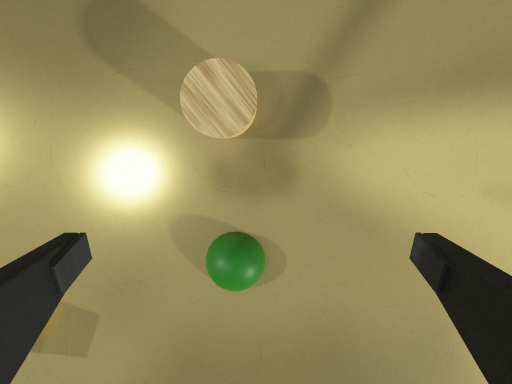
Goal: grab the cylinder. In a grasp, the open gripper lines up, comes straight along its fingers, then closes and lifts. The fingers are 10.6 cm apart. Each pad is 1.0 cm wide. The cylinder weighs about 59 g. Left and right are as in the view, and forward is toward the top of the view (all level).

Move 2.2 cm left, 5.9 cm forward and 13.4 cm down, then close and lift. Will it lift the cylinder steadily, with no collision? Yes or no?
Yes
